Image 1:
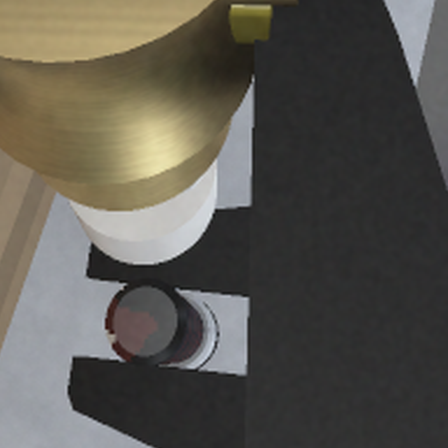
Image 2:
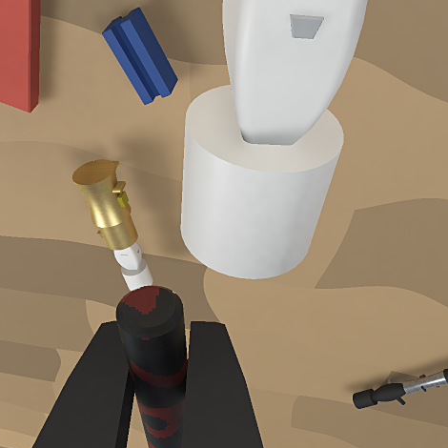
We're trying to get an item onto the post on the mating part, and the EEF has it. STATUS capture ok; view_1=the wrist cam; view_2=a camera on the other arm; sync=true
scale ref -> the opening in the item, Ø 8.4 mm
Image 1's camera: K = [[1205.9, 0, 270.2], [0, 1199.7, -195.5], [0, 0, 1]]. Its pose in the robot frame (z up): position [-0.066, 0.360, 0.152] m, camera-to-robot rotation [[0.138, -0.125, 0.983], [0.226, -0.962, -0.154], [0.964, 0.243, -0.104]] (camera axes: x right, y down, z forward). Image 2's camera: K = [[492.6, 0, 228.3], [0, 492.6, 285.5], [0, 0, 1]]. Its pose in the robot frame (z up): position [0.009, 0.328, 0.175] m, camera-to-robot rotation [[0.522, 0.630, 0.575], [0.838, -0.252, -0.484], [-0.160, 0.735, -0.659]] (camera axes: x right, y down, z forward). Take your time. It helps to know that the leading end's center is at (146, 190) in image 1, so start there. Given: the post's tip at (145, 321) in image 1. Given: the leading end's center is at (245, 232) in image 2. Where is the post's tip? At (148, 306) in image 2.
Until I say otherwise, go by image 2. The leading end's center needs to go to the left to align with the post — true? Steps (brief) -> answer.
Leading end at (245, 232), post at (148, 306)
Gap along the axis ≈ 11.0 mm
Pushed straight on, it lands at (241, 302)
Its miss has a component of 92.5 px to the right
Scale that way ≈ 8.72 px/mm
Offset = 92.5 / 8.72 = 10.6 mm
Answer: Yes

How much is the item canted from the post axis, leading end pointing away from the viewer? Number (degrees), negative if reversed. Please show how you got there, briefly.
Leading end at (245, 232)
10 mm back along its center line: (261, 144)
If it were straight, that would be at (250, 143)
The difference has a component of 1.5 px toward the viewer
At about 6.88 px/mm, that's 1.5 / 6.88 = 0.2 mm
Its rear end leans asin(0.2 / 10) = 1° that way, so its leading end points away from the viewer
Answer: 1
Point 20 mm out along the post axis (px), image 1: (125, 314)
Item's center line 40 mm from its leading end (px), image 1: (114, 52)
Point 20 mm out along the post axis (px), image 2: (124, 156)
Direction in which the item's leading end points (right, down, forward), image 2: [-0.11, 0.64, 0.76]
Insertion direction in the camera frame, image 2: [-0.02, 0.66, 0.75]
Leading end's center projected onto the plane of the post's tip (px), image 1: (155, 204)

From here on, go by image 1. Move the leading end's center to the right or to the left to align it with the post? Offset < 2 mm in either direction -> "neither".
neither

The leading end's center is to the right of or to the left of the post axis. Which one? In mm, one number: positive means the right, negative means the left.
0.5
